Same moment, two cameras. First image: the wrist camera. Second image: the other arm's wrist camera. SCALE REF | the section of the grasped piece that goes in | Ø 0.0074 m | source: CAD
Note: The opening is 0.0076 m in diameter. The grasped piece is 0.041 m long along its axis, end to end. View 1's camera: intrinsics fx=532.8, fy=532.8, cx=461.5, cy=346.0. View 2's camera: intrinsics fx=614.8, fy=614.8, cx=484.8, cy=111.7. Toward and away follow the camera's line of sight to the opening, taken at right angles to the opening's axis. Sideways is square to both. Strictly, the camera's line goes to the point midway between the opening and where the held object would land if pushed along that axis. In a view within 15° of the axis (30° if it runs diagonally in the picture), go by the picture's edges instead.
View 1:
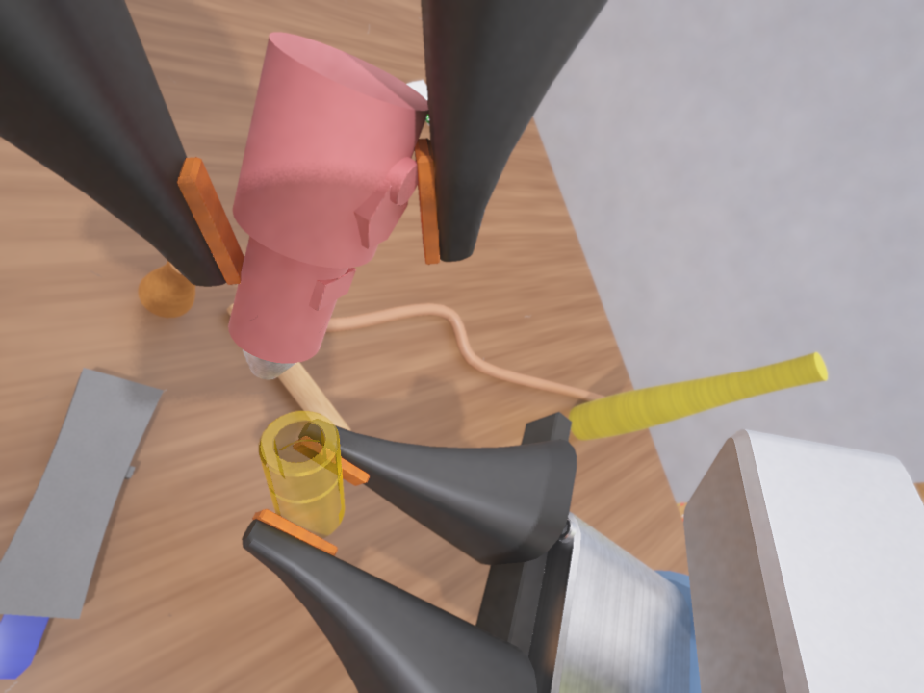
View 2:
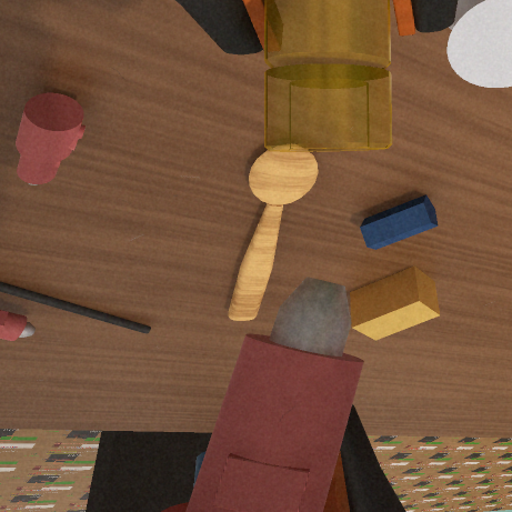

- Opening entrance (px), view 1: (299,440)
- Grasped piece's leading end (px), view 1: (265,369)
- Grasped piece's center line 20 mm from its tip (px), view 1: (301,247)
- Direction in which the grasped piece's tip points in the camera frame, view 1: [-0.41, 0.76, 0.51]
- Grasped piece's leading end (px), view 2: (326,281)
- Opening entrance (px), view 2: (330,149)
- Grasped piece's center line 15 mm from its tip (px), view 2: (277,440)
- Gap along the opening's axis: 0.013 m
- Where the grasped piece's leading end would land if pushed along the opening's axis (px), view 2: (325,151)
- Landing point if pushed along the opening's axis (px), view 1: (277,426)
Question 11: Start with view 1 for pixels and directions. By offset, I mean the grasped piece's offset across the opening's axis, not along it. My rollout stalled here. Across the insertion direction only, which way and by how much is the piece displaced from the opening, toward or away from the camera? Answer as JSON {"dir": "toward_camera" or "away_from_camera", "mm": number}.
{"dir": "away_from_camera", "mm": 4}
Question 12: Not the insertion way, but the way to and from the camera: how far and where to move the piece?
4 mm closer to the camera
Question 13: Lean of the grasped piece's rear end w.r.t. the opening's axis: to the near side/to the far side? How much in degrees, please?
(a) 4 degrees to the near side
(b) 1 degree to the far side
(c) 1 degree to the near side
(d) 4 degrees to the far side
d
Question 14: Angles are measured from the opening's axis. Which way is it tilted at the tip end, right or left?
left
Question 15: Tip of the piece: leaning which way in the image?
Left
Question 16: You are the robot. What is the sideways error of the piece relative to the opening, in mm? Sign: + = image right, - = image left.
-3 mm
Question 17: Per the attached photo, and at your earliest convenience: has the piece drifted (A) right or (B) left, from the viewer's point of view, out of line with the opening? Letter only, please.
B
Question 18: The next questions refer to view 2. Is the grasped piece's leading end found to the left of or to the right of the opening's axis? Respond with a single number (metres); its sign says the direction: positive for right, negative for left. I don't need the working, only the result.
0.000
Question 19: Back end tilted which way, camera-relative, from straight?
Toward the camera.
